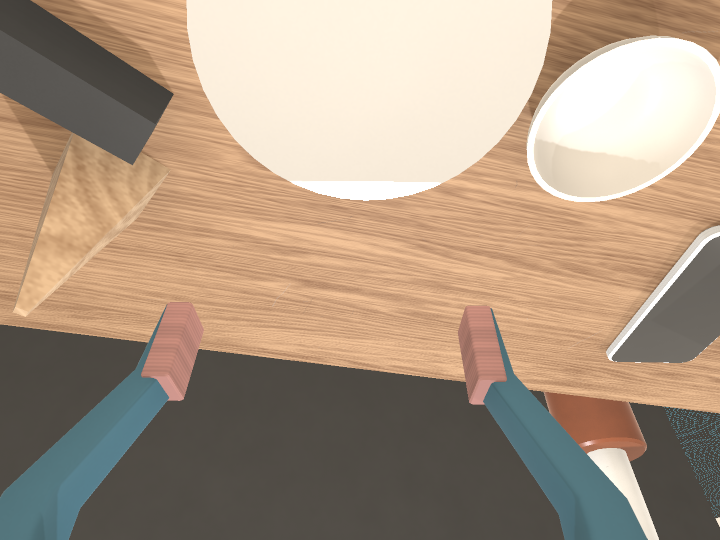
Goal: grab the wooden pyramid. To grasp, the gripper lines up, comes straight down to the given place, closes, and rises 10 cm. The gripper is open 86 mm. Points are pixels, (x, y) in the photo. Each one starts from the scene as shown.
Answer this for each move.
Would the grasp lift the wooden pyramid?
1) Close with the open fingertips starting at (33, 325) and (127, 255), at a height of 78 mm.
No
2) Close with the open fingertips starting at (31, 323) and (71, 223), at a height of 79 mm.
Yes
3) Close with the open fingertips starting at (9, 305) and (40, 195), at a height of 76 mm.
Yes
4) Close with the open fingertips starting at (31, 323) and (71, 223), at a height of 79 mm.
Yes
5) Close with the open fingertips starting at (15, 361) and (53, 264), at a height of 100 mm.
No
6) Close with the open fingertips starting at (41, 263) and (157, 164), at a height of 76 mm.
No
